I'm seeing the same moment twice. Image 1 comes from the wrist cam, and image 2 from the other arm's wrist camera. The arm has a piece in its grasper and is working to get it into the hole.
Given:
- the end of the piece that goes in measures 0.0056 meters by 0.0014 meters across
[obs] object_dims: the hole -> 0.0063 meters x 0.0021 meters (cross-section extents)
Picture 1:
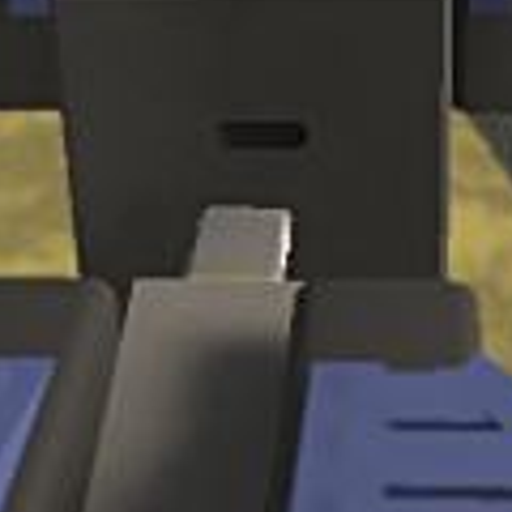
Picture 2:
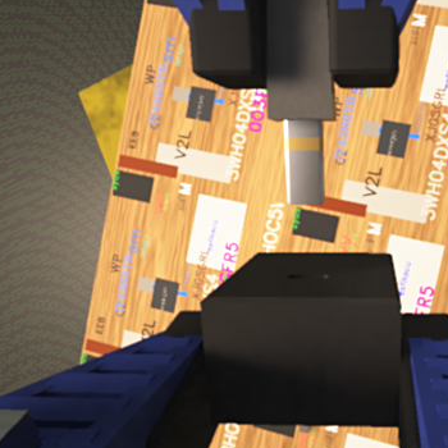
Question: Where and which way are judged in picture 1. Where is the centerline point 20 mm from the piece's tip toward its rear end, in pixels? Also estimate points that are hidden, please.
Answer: (202, 431)
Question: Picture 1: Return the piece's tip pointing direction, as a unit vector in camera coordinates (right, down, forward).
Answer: [0.06, -0.42, 0.91]
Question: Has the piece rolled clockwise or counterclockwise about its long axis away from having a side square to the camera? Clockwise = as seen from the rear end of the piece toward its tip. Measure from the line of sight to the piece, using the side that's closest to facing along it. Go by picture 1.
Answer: counterclockwise
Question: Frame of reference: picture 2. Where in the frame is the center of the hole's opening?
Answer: (308, 276)
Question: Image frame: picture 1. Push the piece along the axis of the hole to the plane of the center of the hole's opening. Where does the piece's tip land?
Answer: (260, 135)
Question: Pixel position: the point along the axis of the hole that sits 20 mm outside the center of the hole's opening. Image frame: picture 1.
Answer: (228, 302)
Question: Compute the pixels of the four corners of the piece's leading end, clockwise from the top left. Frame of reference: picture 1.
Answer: (198, 207), (290, 207), (291, 228), (199, 227)
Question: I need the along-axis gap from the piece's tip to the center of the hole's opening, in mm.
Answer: 11 mm
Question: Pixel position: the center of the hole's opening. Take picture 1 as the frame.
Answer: (260, 135)
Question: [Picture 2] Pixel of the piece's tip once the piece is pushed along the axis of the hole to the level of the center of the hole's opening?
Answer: (308, 276)
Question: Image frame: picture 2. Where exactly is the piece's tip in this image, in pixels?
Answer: (305, 204)
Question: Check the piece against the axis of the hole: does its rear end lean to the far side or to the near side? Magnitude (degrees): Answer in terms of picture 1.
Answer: 0°
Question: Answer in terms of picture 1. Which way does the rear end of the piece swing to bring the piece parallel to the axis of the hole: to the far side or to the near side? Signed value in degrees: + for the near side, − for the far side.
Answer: 0
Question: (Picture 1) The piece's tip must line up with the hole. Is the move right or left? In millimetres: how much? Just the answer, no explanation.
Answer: 0 mm
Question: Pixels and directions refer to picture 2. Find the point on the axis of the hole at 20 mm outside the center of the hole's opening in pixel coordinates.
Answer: (303, 139)
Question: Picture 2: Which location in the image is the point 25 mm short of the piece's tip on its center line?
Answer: (300, 14)
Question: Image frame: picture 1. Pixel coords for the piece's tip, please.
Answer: (244, 217)
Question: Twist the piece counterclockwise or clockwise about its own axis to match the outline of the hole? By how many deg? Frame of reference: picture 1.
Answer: 0°
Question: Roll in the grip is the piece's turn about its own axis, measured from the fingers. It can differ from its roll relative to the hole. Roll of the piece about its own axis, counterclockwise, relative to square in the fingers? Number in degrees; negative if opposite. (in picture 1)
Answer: 0
